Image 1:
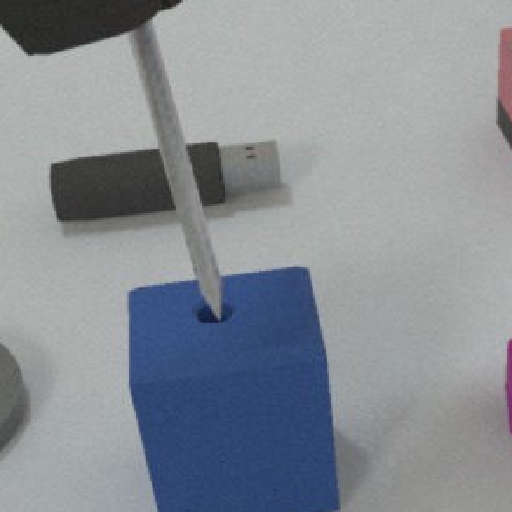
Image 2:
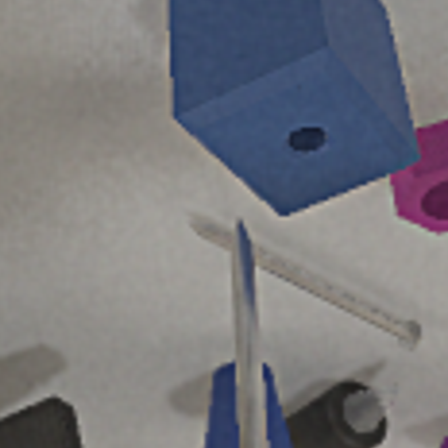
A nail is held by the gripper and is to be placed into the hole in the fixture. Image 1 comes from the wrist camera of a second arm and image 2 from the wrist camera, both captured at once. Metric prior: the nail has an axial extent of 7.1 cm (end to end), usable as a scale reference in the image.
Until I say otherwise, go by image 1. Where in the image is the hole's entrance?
(214, 309)
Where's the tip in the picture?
(219, 318)
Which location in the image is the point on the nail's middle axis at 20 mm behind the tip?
(181, 179)
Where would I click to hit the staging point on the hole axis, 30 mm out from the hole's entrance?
(182, 110)
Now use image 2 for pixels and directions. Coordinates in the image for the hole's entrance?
(308, 143)
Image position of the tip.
(239, 219)
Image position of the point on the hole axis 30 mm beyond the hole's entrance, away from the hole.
(335, 356)
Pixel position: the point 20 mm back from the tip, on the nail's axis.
(248, 350)
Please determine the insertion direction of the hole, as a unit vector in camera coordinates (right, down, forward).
[0.00, -0.80, 0.61]
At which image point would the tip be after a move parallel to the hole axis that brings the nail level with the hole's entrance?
(236, 178)
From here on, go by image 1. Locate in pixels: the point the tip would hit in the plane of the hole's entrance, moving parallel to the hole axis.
(225, 358)
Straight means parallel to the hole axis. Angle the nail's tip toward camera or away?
away
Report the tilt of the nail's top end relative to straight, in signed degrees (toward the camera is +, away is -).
-3°
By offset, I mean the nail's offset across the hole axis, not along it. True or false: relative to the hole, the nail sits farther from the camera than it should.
False
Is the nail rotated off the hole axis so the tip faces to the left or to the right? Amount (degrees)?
5 degrees right
